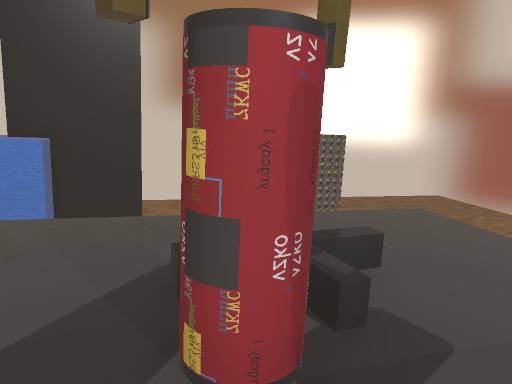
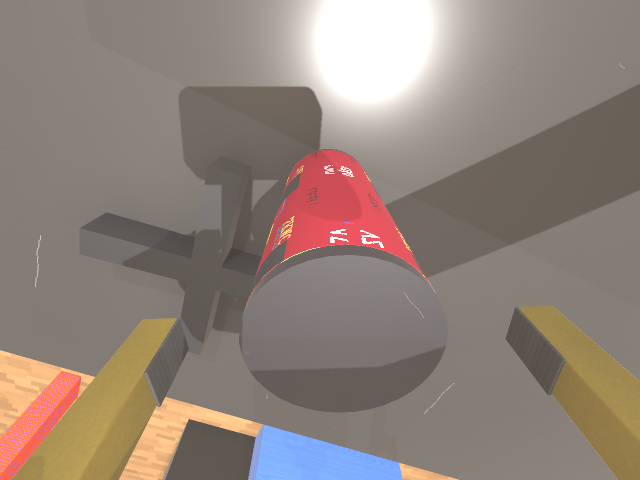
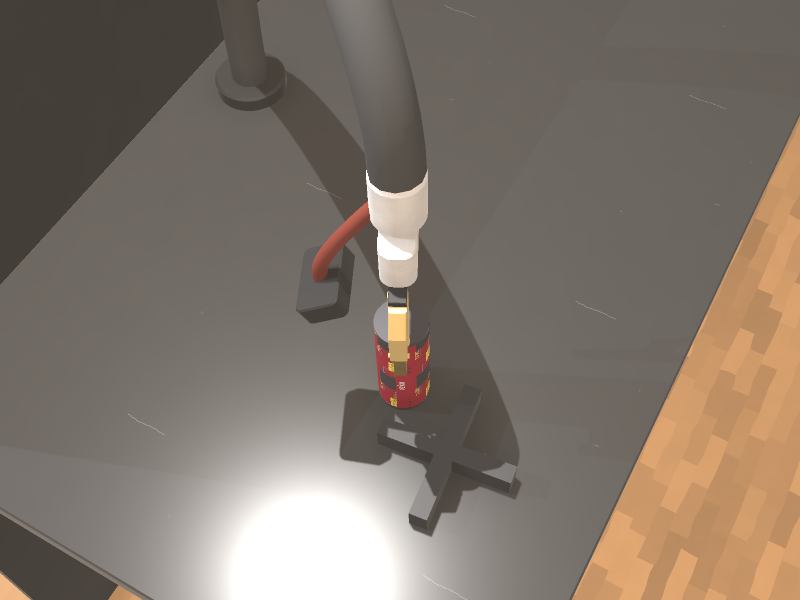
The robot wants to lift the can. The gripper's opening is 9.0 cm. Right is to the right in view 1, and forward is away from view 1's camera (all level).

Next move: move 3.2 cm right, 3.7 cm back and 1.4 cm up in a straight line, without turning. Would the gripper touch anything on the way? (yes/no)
no
